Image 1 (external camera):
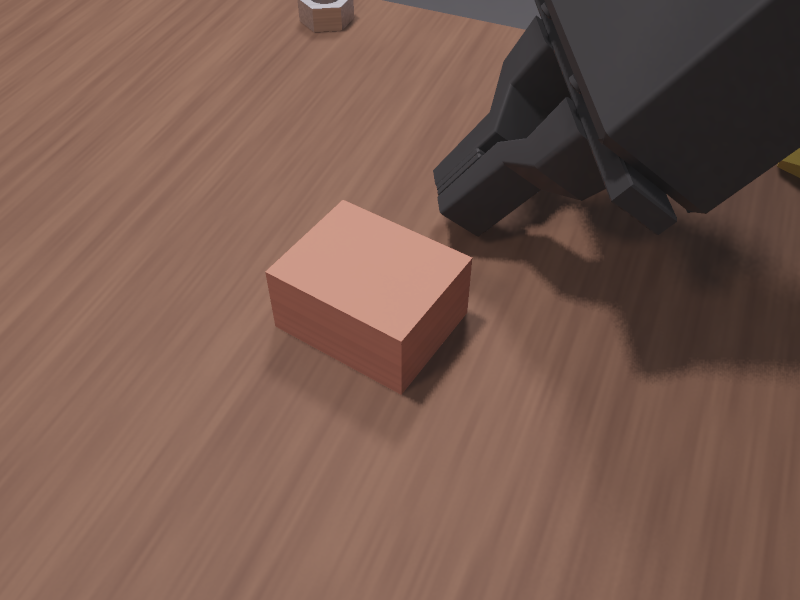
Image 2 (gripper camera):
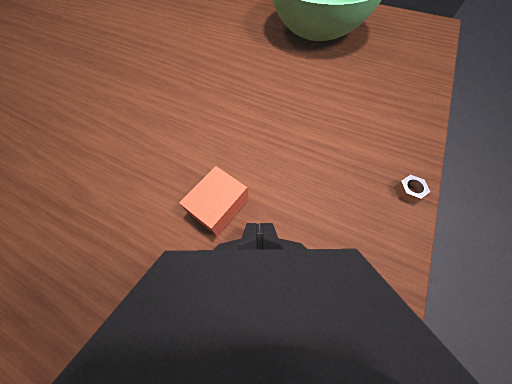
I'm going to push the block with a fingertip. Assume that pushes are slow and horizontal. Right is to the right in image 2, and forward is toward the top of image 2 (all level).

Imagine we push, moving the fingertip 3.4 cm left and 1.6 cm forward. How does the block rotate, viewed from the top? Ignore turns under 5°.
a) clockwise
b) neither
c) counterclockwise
a

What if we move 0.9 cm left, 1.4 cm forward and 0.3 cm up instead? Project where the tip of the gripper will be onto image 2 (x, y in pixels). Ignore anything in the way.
(247, 213)
